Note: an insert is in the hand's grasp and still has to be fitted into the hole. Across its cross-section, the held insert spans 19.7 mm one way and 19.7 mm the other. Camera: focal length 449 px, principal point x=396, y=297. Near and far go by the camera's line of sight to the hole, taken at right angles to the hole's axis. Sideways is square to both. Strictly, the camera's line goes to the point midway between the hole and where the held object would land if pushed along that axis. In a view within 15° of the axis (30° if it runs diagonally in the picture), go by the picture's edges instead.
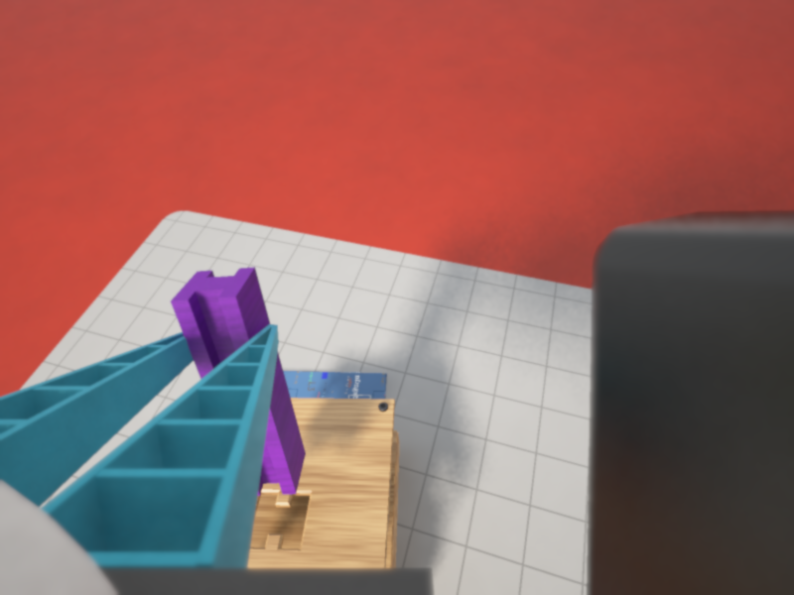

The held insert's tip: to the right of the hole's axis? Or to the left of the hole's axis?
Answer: Right
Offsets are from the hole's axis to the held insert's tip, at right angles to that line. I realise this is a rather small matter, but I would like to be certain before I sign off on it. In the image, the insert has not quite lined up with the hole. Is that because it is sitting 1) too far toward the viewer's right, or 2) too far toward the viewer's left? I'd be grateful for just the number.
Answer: 1
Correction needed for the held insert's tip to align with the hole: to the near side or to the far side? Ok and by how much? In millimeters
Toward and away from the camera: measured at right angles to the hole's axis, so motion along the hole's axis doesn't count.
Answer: Near side, 8.5 mm
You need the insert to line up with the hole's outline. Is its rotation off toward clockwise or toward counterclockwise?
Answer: It's off toward counterclockwise.
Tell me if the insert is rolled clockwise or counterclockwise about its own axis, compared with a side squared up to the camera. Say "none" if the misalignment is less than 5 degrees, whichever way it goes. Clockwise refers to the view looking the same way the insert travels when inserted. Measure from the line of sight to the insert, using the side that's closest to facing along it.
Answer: Clockwise
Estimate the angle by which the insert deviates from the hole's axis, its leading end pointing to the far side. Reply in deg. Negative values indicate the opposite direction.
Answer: -11.2
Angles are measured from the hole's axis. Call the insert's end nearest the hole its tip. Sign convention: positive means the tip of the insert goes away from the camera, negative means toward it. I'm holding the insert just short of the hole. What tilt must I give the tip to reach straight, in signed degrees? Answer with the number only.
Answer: 11.2
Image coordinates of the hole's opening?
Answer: x=278, y=518
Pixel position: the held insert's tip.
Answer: x=277, y=473
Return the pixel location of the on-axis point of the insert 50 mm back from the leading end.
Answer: x=246, y=380
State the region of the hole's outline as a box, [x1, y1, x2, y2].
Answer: [245, 491, 309, 548]
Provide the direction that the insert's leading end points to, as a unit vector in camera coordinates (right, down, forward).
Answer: [0.09, 0.86, 0.50]
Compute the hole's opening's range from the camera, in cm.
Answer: 21.5 cm
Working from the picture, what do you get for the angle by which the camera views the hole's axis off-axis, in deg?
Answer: 27.0 degrees
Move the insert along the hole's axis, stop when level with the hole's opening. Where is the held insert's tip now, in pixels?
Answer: x=285, y=492
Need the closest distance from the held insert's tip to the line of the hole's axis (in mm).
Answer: 10.9 mm
